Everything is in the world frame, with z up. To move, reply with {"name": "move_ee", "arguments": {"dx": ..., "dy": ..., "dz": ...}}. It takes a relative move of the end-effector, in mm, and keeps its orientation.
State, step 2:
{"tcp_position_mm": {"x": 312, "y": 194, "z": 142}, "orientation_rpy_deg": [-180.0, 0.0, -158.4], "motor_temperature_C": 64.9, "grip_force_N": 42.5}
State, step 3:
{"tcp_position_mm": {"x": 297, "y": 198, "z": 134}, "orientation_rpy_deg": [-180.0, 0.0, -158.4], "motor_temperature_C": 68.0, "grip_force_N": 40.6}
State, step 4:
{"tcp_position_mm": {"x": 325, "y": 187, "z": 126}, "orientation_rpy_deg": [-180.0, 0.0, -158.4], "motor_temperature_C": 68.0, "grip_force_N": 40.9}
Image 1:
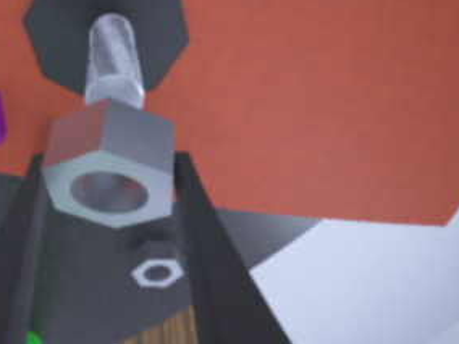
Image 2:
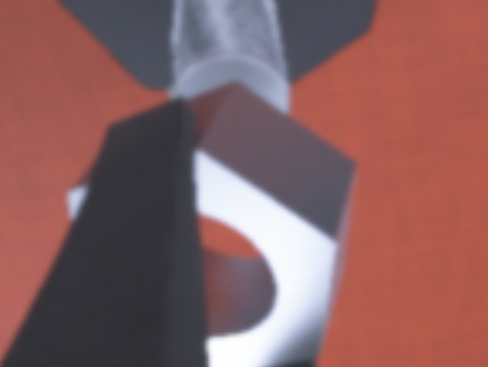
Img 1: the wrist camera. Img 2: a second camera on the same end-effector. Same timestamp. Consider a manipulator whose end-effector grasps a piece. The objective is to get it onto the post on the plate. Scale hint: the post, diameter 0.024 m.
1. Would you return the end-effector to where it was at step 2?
{"name": "move_ee", "arguments": {"dx": -13, "dy": 7, "dz": 16}}
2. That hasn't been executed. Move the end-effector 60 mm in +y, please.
{"name": "move_ee", "arguments": {"dx": 0, "dy": 60, "dz": 0}}
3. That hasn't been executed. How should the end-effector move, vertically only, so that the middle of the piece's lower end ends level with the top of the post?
{"name": "move_ee", "arguments": {"dx": 0, "dy": 0, "dz": -29}}
